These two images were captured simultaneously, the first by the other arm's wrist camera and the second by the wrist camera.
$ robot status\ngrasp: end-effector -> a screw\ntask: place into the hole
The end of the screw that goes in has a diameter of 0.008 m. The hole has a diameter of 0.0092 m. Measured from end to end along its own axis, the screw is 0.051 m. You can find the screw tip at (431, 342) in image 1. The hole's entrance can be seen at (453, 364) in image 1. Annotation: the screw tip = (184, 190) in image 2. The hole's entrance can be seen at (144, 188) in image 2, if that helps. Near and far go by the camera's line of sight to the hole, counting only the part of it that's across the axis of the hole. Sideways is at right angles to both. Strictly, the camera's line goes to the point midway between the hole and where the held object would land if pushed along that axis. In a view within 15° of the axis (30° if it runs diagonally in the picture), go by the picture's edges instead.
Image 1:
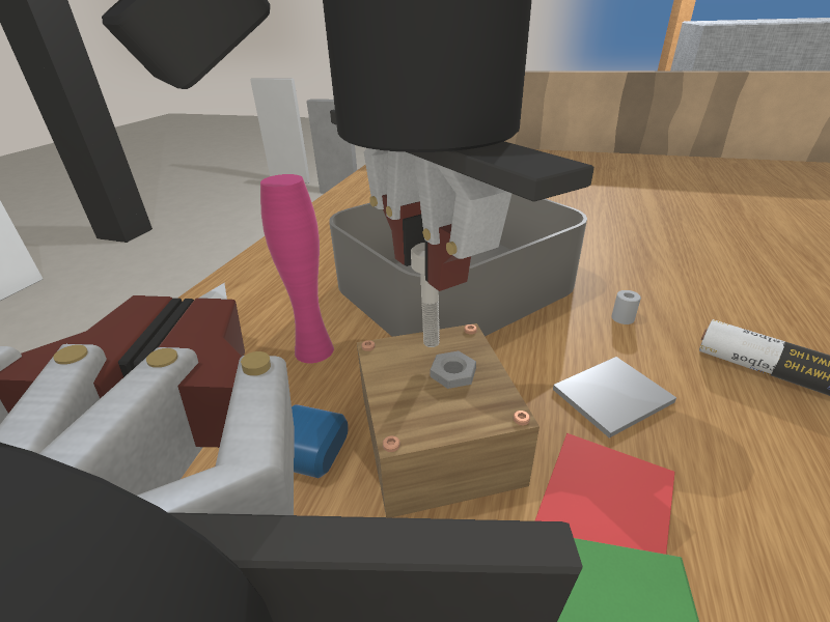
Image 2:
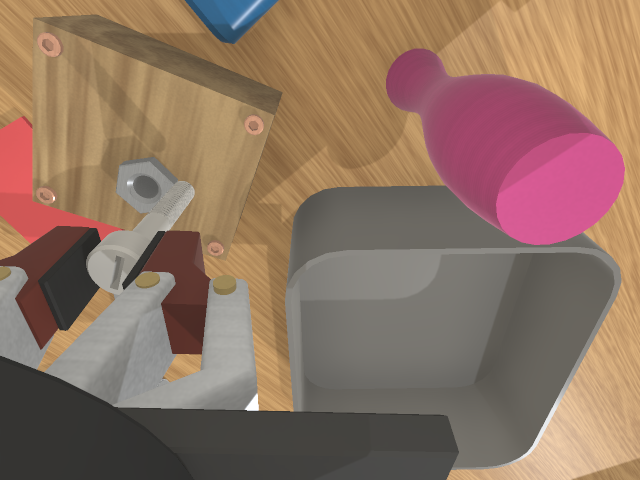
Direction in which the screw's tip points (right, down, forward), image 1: [0.05, 0.82, 0.57]
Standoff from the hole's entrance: 3.8 mm
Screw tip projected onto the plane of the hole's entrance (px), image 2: (187, 186)
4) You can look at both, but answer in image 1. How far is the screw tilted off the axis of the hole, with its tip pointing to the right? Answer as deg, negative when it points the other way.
1
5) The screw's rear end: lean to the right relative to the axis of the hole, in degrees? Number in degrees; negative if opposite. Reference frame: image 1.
-1
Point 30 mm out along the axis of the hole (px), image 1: (454, 311)
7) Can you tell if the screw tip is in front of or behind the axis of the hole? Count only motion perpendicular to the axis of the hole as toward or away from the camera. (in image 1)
Behind
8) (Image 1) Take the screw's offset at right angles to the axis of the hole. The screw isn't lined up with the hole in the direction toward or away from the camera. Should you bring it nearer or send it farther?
Nearer
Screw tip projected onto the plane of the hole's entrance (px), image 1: (431, 348)
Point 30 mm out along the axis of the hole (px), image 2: (105, 230)
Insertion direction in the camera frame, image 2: [-0.01, -0.53, 0.85]
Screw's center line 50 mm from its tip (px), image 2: (118, 271)
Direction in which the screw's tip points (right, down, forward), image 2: [0.01, -0.51, 0.86]
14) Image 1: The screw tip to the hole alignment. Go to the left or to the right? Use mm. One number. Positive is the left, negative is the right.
-10.5
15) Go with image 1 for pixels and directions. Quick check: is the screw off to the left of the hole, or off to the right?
It's off to the left.
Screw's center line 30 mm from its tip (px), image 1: (429, 290)
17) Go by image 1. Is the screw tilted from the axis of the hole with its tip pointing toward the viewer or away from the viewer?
Away
